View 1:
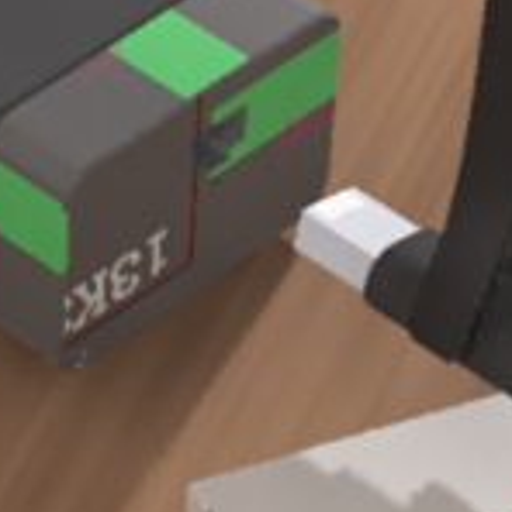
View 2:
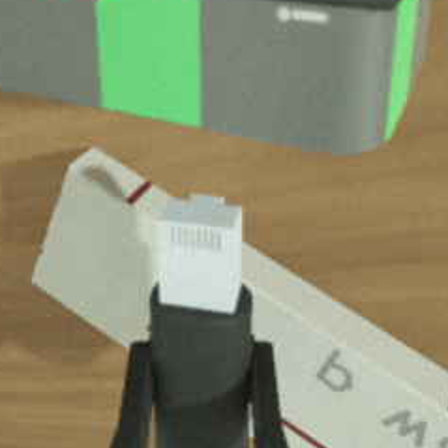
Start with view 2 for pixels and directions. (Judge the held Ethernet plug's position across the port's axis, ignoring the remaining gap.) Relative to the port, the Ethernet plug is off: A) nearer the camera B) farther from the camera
B

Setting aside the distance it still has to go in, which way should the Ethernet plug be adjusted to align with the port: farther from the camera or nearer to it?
Nearer

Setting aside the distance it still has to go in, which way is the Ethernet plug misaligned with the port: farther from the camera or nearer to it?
Farther

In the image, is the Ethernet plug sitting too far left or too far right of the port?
Right

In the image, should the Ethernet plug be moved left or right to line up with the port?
Left
